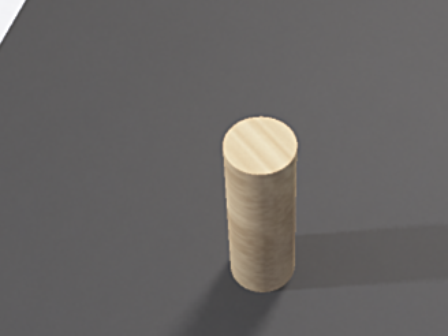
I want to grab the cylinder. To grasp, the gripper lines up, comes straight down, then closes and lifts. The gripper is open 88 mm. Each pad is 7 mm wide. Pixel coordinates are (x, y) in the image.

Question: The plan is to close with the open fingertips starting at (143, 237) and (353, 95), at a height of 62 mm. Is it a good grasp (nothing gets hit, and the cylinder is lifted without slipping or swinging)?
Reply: Yes
